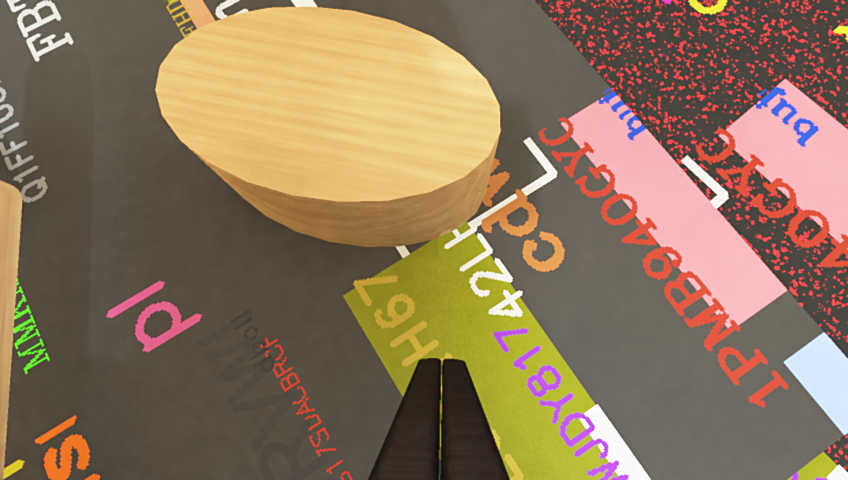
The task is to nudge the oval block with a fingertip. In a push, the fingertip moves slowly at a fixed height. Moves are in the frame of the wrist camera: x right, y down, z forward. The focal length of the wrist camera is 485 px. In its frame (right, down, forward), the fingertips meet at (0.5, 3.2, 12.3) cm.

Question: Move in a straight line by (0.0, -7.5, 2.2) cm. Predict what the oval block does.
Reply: It slides, and turns counterclockwise by about 35° (seen from above).

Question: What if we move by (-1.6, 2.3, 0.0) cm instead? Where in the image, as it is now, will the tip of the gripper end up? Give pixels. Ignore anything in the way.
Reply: (380, 456)

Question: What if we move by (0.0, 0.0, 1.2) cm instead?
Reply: (440, 354)
